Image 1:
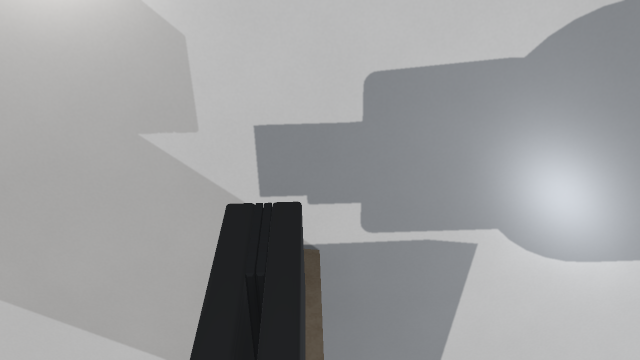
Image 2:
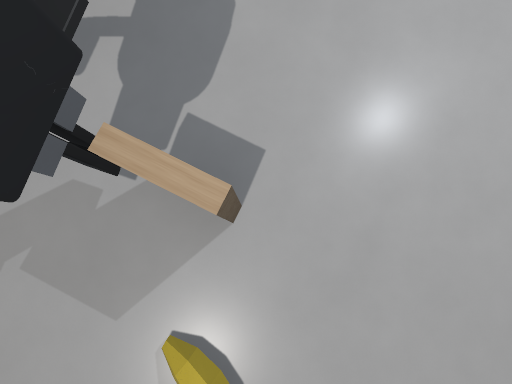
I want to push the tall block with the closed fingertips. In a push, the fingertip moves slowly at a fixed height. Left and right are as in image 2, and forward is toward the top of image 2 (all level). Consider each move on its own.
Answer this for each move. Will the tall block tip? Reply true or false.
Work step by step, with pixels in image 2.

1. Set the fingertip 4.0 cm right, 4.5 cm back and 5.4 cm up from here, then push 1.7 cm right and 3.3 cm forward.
Center of mass: (184, 185)
Path: (131, 231) to (172, 157)
The push is 8.8 cm up, and the edge of the base is 0.7 cm past the center of mass.
Tipping takes table friction over about 0.1, and most tables have more.
Answer: true

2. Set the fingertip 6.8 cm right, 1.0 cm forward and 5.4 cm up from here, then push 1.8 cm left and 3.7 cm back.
Center of mass: (184, 185)
Path: (198, 110) to (155, 188)
The push is 8.8 cm up, and the edge of the base is 0.7 cm past the center of mass.
Tipping takes table friction over about 0.1, and most tables have more.
Answer: true
